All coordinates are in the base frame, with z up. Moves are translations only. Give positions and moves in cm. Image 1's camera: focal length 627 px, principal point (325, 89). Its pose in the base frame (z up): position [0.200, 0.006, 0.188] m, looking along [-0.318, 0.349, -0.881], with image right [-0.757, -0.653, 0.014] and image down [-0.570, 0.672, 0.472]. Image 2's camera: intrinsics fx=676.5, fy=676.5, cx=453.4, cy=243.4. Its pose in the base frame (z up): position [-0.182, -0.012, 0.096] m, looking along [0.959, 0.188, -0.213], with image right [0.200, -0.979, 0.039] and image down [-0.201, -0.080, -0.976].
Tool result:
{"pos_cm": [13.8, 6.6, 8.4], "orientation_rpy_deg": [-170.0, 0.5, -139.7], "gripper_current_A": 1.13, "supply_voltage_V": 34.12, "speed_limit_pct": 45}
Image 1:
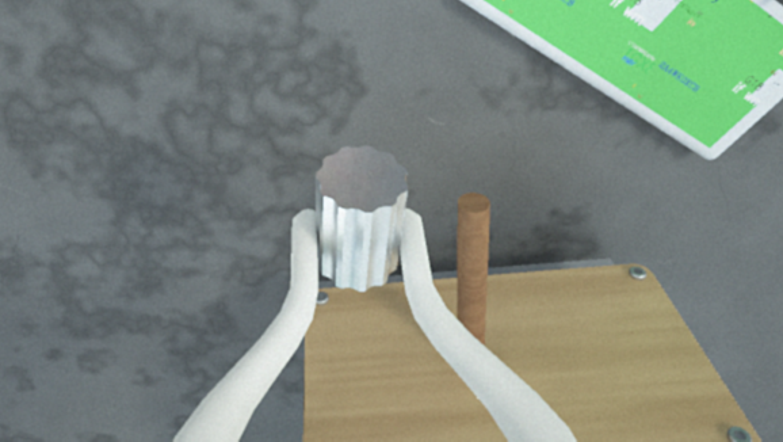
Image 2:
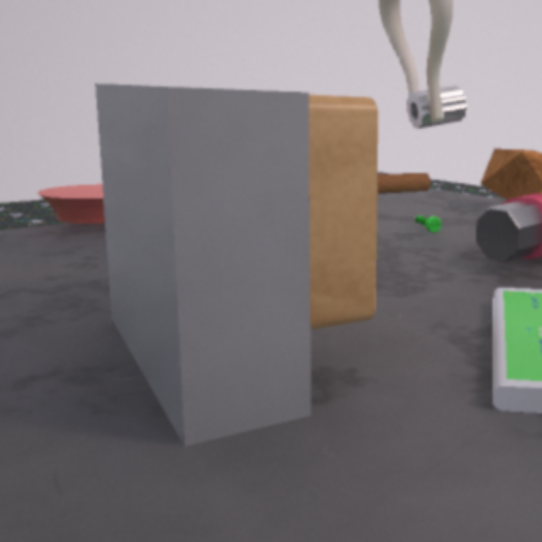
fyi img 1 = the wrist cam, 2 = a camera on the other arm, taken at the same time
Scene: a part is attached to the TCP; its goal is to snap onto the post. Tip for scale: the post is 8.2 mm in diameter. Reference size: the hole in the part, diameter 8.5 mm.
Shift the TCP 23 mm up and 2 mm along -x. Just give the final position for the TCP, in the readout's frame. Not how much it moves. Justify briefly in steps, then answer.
Now at [13.8, 6.6, 8.4]
Move by [-0.2, 0.0, 2.3]
x: 13.8 - 0.2 = 13.6
y: 6.6 + 0.0 = 6.6
z: 8.4 + 2.3 = 10.7
Answer: [13.6, 6.6, 10.7]
